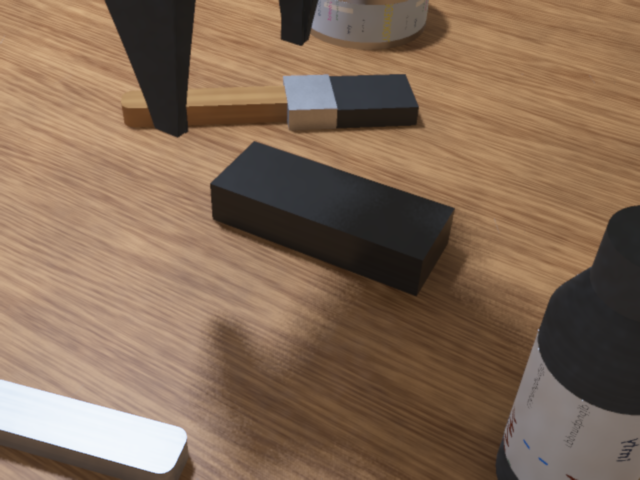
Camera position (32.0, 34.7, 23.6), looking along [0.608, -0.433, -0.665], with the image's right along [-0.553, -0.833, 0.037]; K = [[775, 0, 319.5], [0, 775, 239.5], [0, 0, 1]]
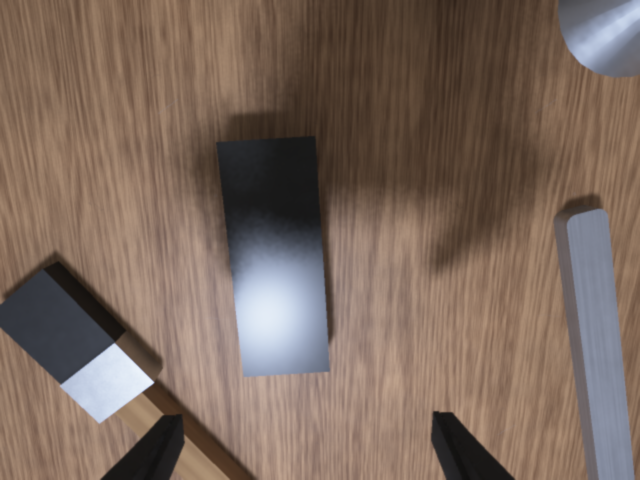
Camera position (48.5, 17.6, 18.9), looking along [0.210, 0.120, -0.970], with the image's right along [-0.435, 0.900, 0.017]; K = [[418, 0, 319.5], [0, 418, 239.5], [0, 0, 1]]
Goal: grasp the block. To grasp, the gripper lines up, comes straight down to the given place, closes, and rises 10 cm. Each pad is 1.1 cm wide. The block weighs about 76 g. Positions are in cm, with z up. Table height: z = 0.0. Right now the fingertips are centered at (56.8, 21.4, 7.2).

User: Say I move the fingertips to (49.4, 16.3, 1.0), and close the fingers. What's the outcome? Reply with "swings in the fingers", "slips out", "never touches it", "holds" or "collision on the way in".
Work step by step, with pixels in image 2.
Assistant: Open fingertips: (178, 141) and (370, 141)
Their height above the table: 1.0 cm
Way in: clear.
The fingers overlap it by 1.2 cm from their tips.
Width at the pads: 3.8 cm
Once gripped, the pads press on it head-on.
Weight: about 76 g
Center of mass: (278, 257), 5.0 cm horizontally from the middle of where it's gripped
The pads can hold that.
Answer: holds

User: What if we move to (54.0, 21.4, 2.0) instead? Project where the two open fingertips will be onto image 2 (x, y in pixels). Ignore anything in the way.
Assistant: (244, 294) and (429, 293)
